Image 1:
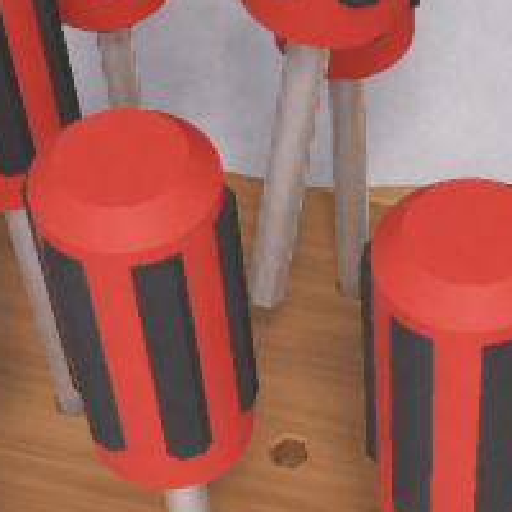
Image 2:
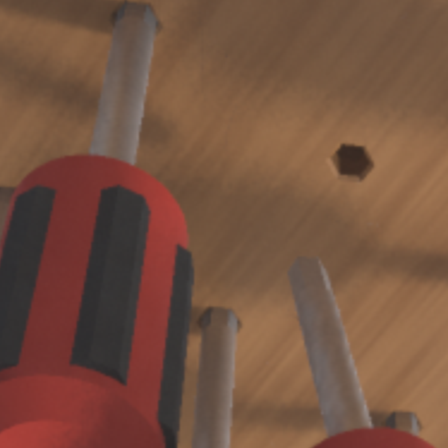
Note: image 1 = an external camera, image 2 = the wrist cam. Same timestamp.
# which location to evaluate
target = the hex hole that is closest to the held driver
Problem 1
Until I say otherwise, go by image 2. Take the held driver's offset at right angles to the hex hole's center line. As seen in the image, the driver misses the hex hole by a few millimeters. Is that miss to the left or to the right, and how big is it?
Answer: To the left, 6.1 mm

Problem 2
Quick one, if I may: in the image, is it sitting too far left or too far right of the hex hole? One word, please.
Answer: left

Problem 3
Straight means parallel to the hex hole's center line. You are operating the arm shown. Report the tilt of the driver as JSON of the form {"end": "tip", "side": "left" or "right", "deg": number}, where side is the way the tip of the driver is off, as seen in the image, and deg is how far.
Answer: {"end": "tip", "side": "left", "deg": 7}

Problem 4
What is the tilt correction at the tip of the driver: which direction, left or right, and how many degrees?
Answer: Right, 7°

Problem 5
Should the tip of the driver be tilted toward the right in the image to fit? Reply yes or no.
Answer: yes

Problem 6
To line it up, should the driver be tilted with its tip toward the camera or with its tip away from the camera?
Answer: Tilt it 8° with its tip toward the camera.
